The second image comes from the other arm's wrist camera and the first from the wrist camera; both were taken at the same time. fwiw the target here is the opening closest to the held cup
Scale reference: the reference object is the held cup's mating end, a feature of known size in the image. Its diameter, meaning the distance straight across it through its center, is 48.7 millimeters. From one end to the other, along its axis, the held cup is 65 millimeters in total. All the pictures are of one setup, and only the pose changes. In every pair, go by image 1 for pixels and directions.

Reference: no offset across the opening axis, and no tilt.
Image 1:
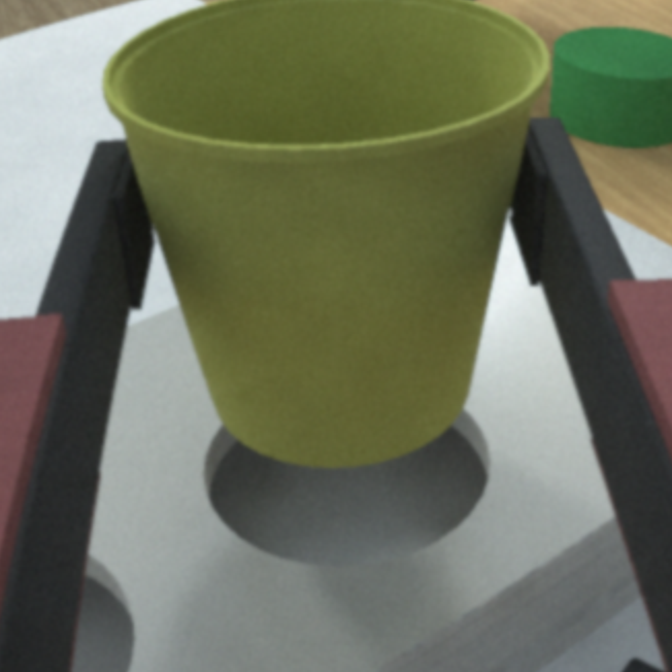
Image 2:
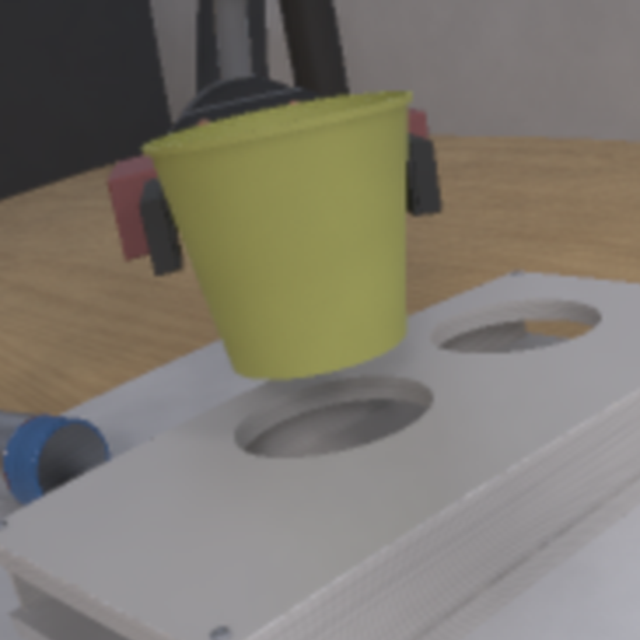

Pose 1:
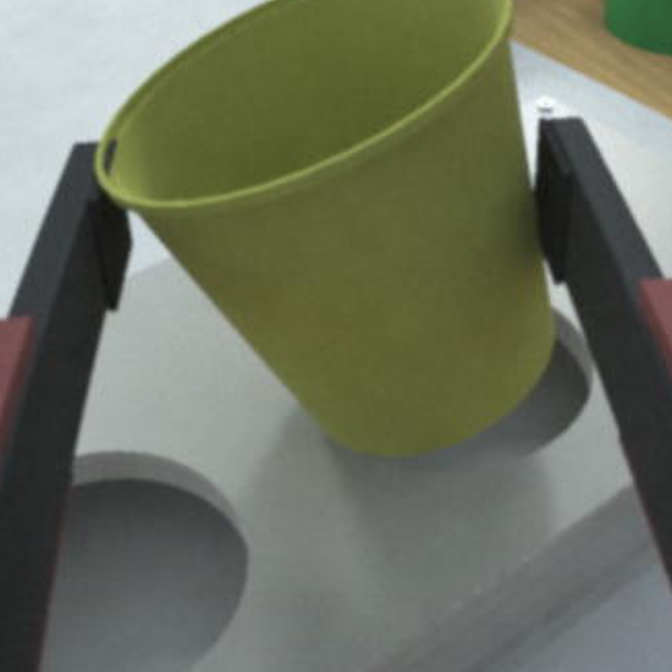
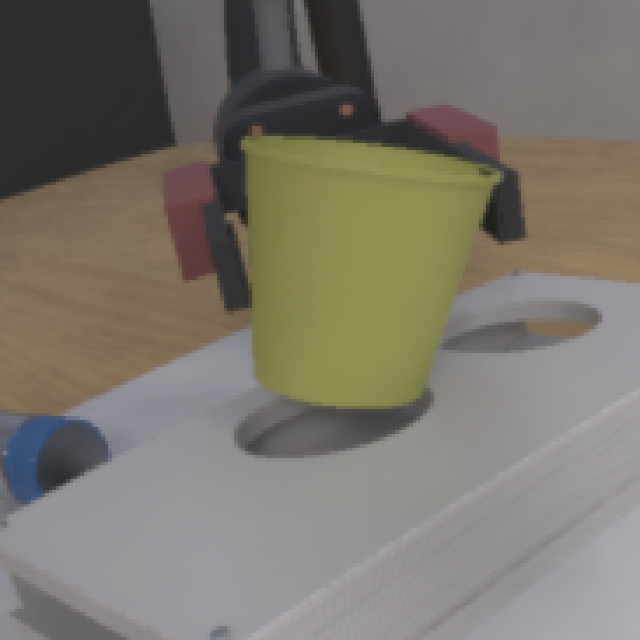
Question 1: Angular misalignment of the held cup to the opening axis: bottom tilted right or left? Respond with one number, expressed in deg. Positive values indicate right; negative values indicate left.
18
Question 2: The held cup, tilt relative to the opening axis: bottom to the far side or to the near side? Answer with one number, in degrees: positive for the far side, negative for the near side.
1
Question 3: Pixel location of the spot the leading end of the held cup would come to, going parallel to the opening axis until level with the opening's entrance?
[430, 386]
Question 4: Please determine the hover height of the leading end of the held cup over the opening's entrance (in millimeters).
7.5 mm
